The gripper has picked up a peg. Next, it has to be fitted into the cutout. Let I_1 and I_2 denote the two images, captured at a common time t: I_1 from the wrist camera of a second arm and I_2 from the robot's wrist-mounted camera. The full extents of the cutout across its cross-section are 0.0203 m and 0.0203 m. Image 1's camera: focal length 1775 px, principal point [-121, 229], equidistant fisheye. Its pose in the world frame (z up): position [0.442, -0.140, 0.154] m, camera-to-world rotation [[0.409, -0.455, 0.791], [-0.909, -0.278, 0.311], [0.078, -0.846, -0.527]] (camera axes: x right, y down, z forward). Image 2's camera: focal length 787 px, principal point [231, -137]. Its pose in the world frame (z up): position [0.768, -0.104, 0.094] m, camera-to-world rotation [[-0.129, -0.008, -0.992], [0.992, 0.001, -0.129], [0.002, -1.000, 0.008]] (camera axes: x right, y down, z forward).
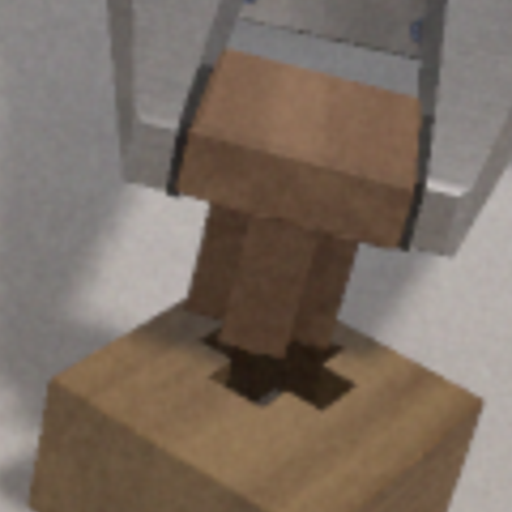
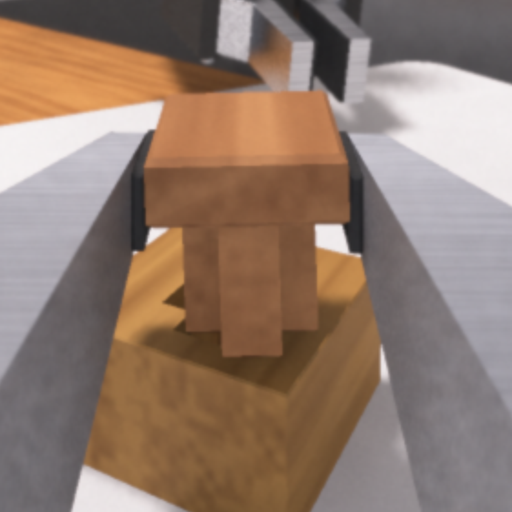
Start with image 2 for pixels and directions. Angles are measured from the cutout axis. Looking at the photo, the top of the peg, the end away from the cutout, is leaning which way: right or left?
left

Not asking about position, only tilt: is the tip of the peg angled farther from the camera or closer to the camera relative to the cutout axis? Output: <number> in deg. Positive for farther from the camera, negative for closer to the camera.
3

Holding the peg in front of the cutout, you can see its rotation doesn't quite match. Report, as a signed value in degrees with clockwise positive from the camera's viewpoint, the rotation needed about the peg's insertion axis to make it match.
+27 degrees

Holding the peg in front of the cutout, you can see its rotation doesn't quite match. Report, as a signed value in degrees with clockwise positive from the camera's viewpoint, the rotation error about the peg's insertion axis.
-27 degrees

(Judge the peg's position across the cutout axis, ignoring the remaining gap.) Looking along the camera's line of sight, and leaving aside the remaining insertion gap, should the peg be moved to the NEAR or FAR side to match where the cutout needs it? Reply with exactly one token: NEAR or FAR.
FAR

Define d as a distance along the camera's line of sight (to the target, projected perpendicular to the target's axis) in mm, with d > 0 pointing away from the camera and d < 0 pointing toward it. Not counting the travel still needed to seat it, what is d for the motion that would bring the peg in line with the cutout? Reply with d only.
7

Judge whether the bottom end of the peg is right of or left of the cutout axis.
right

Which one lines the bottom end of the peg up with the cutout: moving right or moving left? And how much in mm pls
left, 4 mm
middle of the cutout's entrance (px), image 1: [277, 362]
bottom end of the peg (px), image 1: [258, 316]
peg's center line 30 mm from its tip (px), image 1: [311, 118]
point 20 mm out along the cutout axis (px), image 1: [309, 235]
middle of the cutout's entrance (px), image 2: [227, 305]
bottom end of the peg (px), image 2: [251, 316]
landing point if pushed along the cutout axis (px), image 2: [251, 329]
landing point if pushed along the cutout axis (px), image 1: [256, 329]

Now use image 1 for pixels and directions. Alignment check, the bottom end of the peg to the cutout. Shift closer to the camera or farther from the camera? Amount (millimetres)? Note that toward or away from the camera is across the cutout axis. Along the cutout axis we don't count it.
closer, 7 mm

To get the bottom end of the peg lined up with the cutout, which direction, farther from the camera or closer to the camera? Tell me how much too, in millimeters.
closer, 7 mm
